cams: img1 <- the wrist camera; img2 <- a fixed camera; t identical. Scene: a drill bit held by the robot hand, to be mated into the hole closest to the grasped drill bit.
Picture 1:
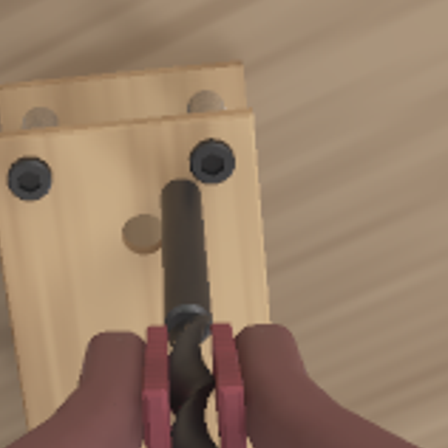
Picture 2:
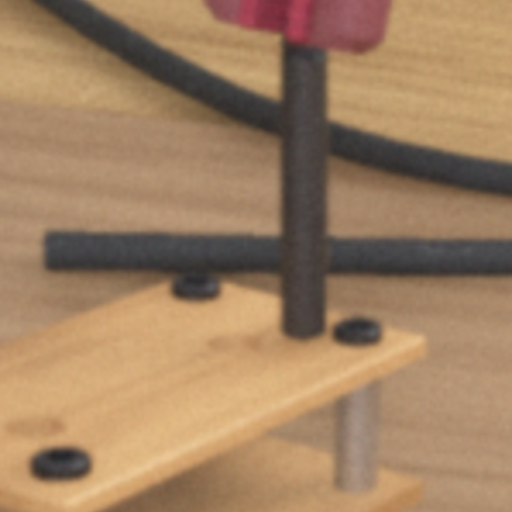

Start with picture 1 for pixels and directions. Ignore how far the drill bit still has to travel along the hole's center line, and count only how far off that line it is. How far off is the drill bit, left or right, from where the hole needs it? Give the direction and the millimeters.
5 mm right
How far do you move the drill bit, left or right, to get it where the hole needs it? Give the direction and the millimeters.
5 mm left
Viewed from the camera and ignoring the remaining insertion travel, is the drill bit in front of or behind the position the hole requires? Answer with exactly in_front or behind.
in_front
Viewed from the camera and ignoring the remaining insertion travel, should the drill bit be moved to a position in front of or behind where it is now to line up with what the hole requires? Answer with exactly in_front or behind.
behind
